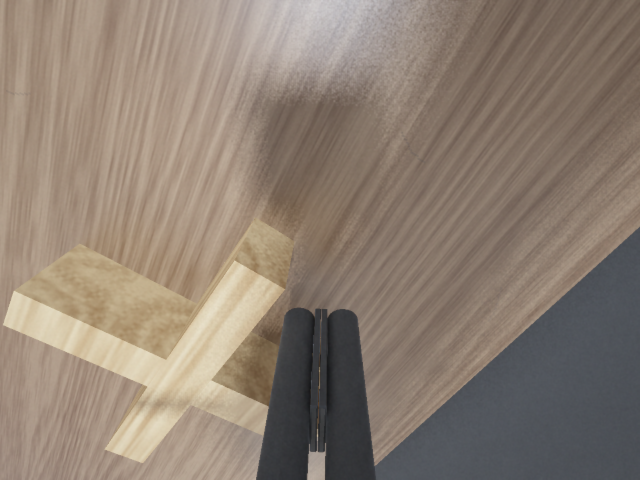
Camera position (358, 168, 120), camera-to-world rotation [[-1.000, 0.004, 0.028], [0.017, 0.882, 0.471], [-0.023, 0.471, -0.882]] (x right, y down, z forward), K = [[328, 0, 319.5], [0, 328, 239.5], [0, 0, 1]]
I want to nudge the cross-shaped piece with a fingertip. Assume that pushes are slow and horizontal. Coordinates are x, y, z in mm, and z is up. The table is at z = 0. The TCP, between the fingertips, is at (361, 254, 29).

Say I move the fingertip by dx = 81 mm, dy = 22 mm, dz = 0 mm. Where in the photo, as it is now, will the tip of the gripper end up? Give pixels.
(121, 370)

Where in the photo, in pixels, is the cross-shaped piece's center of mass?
(194, 351)

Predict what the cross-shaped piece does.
It slides, and turns counterclockwise by about 35° (seen from above).
